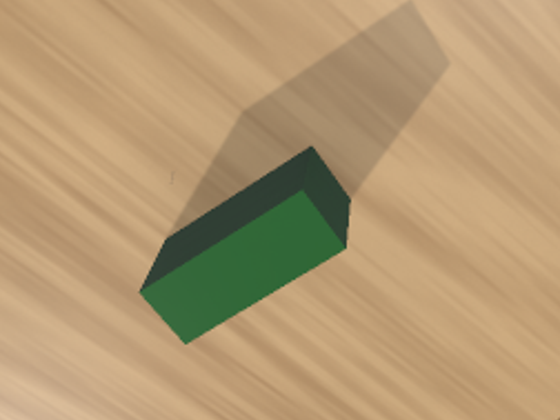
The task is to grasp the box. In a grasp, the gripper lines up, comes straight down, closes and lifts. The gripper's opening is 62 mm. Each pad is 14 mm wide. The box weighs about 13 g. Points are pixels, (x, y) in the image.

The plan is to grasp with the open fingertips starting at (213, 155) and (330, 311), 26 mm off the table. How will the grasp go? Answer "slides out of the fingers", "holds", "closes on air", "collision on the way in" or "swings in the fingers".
holds
